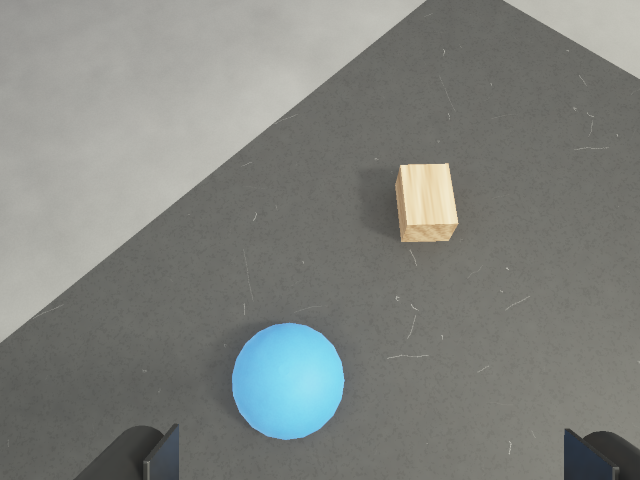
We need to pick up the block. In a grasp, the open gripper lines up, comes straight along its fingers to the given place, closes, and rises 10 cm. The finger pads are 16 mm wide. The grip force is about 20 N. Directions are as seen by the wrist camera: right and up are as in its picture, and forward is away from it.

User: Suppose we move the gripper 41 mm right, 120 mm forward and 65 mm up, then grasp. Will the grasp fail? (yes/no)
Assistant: no

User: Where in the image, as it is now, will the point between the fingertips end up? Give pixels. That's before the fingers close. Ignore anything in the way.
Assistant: (429, 205)

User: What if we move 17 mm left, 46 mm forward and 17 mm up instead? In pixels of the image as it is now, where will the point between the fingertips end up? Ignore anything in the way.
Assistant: (302, 342)
